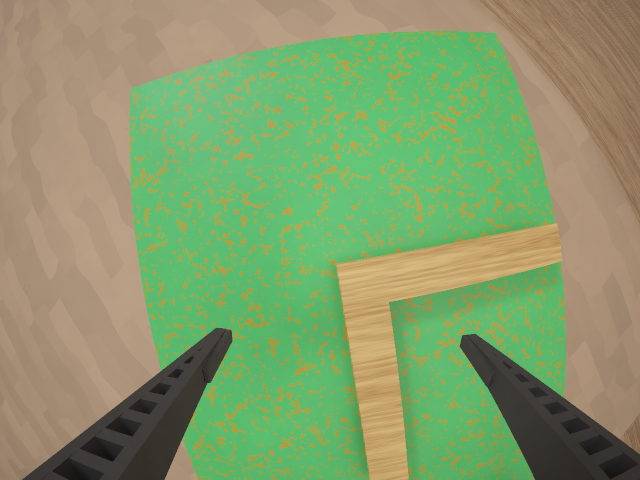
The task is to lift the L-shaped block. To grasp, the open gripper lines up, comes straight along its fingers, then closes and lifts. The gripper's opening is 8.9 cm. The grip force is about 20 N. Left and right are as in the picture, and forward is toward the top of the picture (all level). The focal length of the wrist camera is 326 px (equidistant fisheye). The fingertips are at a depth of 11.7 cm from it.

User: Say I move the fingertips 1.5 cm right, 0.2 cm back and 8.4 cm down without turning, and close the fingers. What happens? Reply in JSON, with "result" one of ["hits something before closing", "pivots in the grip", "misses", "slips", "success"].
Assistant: {"result": "success"}

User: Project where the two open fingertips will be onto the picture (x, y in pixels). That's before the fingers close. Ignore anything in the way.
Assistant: (292, 306) and (430, 309)

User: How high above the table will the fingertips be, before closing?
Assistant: 1.9 cm
